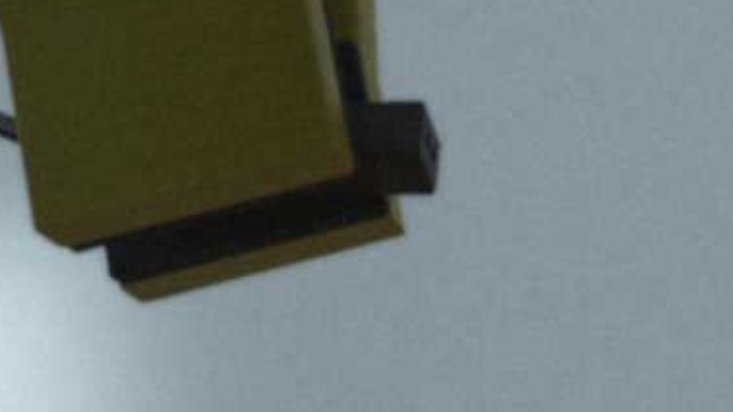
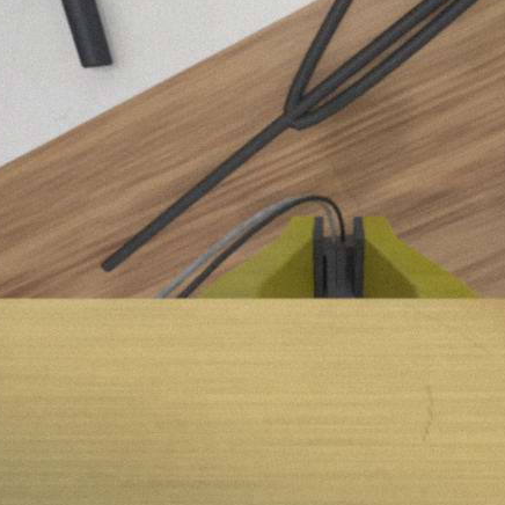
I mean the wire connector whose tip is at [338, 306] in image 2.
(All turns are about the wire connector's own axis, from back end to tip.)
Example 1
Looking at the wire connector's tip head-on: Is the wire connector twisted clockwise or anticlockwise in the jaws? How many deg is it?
clockwise, 11 degrees
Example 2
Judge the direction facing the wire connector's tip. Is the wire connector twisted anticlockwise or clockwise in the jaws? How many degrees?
clockwise, 11 degrees
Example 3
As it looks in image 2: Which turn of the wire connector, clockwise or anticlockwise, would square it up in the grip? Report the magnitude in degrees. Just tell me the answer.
clockwise, 11 degrees
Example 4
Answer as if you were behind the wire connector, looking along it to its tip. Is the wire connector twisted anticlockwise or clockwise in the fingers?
anticlockwise
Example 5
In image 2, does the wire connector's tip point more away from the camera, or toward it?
away
